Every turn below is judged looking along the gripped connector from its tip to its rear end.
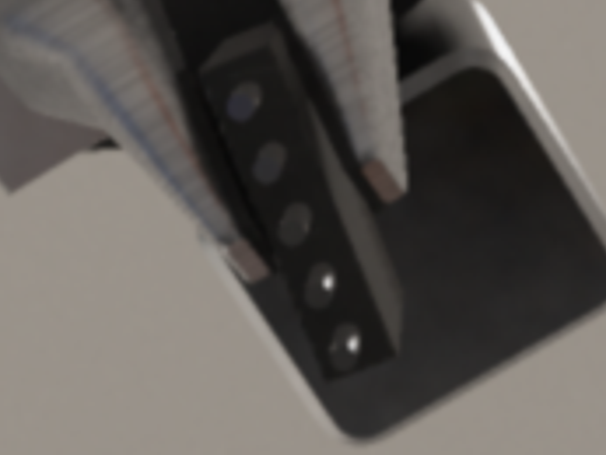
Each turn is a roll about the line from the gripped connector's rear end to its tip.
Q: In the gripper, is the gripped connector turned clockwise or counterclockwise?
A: Clockwise
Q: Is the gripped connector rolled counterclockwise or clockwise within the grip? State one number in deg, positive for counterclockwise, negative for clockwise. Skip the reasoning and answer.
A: -9
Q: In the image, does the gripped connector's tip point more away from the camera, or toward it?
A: Toward
